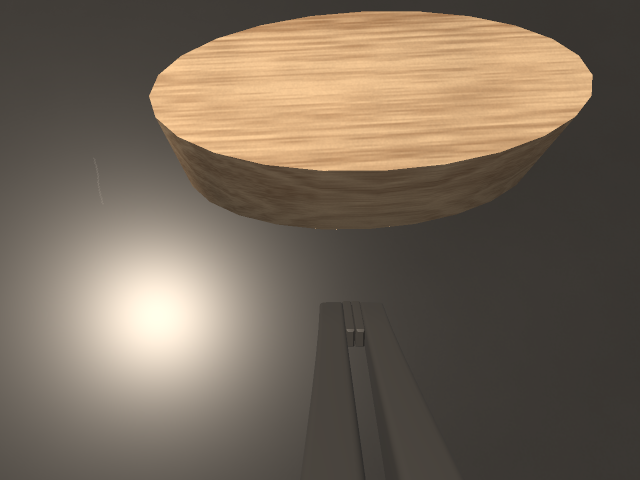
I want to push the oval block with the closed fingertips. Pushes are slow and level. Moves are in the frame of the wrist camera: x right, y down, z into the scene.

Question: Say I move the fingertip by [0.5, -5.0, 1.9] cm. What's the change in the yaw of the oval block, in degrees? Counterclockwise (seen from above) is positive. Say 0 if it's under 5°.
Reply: 0

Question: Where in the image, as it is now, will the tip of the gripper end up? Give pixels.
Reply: [362, 147]

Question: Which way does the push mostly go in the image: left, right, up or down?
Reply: up

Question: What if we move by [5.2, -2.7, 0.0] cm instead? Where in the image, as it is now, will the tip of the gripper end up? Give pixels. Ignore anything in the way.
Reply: [531, 215]

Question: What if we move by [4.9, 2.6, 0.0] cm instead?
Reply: [521, 398]

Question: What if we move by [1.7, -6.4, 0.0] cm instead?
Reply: [409, 85]

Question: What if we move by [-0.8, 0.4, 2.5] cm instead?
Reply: [321, 310]

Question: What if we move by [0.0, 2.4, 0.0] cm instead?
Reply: [350, 393]
